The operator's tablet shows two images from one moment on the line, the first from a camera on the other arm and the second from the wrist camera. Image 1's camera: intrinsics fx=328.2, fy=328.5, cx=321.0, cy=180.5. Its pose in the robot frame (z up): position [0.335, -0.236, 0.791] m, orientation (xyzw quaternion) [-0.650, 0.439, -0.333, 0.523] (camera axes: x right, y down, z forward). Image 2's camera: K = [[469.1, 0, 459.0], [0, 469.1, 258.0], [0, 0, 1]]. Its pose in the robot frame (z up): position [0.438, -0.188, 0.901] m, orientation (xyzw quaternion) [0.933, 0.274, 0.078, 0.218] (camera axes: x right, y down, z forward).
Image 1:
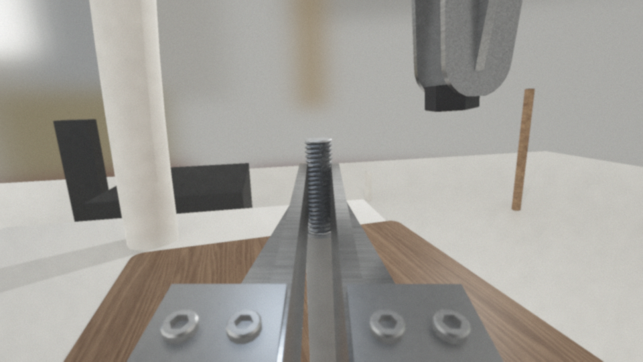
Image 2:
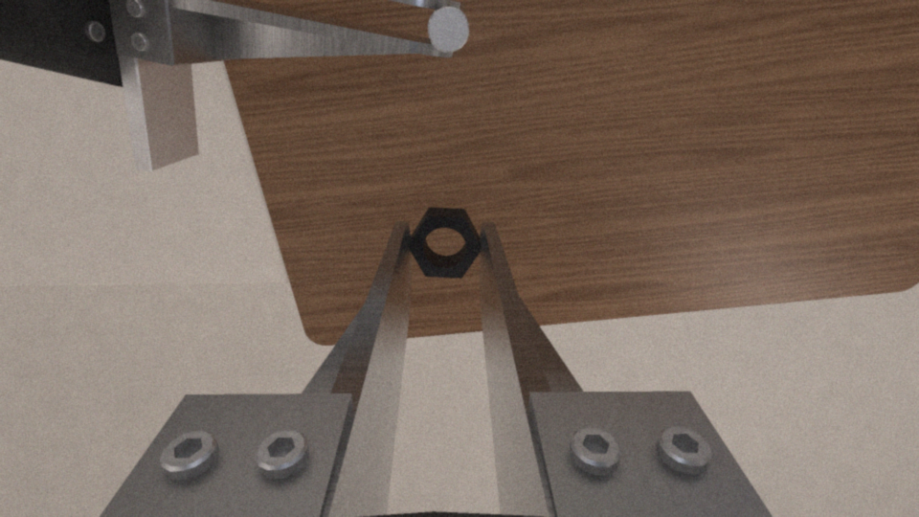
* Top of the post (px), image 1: (318, 138)
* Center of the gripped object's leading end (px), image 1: (451, 109)
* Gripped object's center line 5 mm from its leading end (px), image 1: (451, 94)
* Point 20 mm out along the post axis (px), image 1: (316, 79)
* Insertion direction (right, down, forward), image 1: [0.03, 0.97, 0.23]
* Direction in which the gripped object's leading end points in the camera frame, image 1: [0.10, 0.96, 0.27]
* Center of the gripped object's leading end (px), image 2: (445, 236)
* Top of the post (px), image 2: (448, 29)
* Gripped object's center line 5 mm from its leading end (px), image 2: (445, 243)
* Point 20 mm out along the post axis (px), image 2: (448, 31)
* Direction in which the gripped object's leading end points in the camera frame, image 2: [0.01, -0.38, 0.93]
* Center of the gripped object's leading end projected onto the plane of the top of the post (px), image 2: (446, 224)
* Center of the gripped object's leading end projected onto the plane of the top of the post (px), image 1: (449, 133)
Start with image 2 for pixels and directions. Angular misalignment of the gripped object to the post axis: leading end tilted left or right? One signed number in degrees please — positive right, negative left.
+2
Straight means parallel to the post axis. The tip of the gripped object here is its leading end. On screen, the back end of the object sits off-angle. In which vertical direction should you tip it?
Down
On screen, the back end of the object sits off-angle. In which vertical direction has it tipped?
Up
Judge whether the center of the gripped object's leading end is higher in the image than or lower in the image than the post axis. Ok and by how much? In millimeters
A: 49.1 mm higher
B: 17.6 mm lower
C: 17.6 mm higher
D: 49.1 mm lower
D
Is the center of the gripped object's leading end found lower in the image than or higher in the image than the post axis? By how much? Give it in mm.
49.1 mm lower
